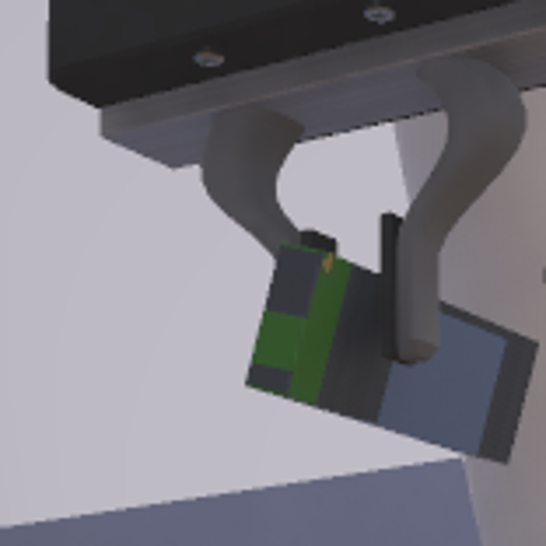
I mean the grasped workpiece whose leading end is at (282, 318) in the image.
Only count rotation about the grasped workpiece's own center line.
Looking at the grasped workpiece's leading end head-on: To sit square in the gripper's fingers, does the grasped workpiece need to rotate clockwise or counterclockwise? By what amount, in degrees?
Counterclockwise, 18°
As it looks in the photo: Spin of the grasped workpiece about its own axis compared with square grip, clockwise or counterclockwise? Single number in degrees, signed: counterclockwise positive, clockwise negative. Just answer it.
-18
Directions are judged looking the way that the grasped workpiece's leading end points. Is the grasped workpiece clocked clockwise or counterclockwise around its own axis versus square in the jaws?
Counterclockwise
